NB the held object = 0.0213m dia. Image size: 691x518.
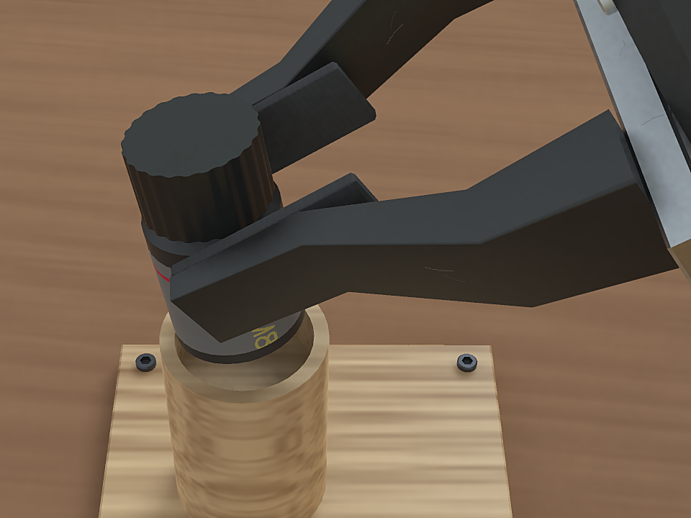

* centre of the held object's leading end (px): (242, 324)
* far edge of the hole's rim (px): (241, 285)
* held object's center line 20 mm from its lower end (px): (217, 231)
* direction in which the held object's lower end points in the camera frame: [0.14, 0.74, 0.66]
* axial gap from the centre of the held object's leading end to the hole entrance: 2.8 mm
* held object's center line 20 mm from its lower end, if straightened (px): (237, 237)
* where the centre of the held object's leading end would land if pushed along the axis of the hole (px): (243, 336)
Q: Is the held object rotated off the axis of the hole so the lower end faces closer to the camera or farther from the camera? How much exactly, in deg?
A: 5 degrees closer
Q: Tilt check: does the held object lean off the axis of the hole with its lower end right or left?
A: right
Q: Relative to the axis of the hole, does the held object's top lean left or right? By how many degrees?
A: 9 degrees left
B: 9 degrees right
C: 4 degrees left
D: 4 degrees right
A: A
